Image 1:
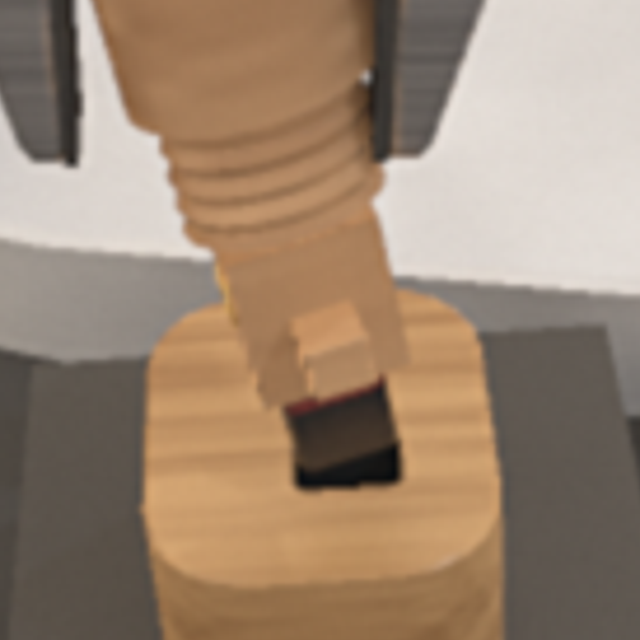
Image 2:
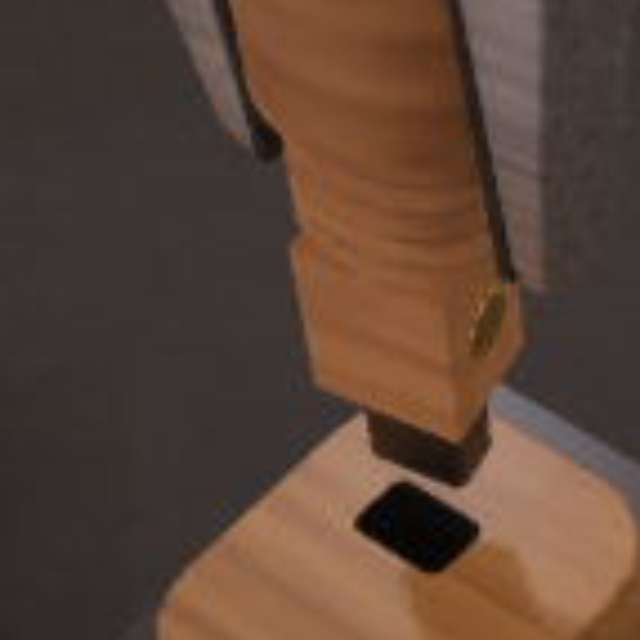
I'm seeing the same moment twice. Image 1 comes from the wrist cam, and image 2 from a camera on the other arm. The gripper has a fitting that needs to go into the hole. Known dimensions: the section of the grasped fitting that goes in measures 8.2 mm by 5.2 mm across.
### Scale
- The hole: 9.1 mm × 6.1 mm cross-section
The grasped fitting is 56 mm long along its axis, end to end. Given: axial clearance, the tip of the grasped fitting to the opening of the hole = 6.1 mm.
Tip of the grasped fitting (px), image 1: [343, 436]
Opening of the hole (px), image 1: [347, 462]
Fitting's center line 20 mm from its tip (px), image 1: [295, 246]
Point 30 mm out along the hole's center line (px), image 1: [324, 173]
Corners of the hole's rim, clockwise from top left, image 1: [290, 439], [400, 432], [405, 486], [292, 493]
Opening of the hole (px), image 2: [417, 526]
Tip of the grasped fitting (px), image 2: [431, 448]
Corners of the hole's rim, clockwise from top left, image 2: [347, 525], [400, 474], [487, 528], [434, 580]
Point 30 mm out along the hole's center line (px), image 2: [336, 238]
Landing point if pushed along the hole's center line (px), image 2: [445, 501]
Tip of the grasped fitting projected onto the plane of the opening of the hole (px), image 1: [347, 490]
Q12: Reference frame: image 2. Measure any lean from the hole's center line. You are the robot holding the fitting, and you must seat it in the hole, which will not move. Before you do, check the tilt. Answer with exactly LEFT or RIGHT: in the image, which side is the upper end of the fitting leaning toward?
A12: RIGHT
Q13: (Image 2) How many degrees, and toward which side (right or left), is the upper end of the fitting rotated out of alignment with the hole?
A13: 4.1° to the right
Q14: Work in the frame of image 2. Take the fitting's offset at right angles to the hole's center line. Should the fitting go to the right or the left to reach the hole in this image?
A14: The left
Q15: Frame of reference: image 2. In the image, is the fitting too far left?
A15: No
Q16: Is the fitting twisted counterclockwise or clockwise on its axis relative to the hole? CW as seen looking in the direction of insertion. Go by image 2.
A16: Counterclockwise
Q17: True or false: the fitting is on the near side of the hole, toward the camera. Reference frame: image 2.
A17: False
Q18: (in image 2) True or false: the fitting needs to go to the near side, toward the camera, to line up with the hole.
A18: True
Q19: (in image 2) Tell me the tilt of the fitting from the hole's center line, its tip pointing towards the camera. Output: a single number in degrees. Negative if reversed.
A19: -5.4
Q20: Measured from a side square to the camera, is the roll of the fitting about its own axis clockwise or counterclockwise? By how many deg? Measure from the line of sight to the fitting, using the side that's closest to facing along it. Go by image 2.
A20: 33.9° clockwise
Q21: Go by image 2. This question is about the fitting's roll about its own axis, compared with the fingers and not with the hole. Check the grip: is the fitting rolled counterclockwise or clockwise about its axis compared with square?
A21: Counterclockwise
